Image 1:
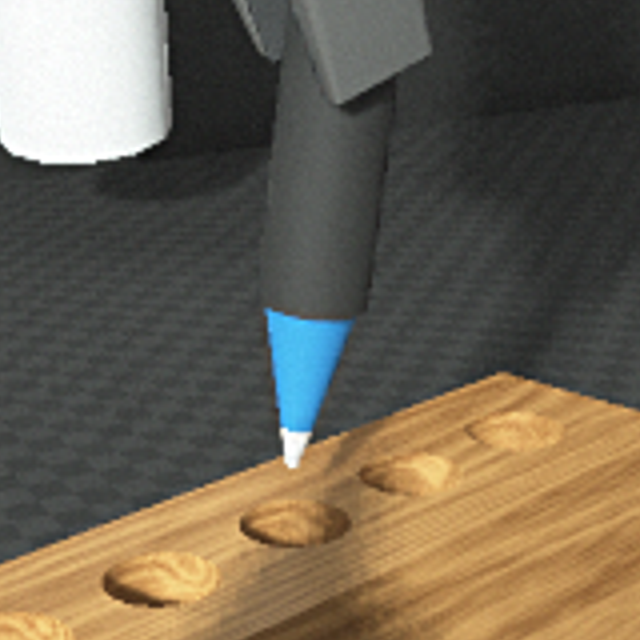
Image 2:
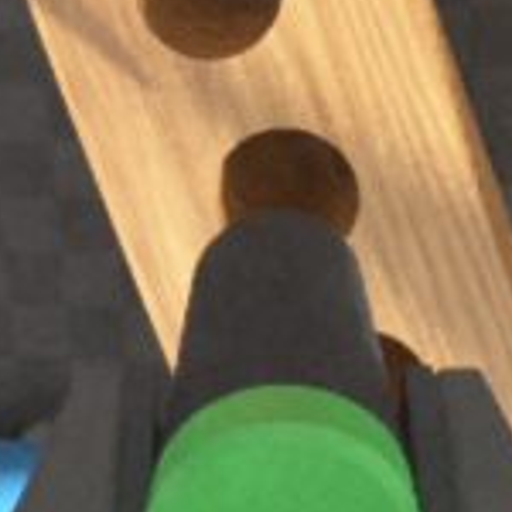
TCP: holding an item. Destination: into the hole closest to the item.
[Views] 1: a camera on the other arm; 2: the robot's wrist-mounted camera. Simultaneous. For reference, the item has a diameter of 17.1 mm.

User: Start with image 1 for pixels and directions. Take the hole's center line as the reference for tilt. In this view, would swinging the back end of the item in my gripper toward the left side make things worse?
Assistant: No

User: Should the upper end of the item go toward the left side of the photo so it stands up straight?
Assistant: Yes

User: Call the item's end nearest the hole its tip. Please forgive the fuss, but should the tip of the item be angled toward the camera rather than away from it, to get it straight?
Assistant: Yes

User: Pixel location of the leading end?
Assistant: (292, 466)

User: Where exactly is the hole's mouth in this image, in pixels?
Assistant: (295, 523)

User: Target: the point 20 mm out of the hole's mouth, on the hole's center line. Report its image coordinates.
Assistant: (292, 407)

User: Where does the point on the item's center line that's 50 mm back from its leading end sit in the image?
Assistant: (329, 162)

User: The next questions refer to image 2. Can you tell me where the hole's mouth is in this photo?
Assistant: (286, 198)

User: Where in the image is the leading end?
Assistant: (275, 225)

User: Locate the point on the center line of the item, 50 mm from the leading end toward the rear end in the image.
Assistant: (279, 366)

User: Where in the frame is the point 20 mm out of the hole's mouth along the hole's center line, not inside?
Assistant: (268, 253)

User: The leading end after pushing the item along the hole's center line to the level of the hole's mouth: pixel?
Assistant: (284, 199)

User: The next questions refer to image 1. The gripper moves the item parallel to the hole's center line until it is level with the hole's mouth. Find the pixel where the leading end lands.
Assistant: (293, 522)
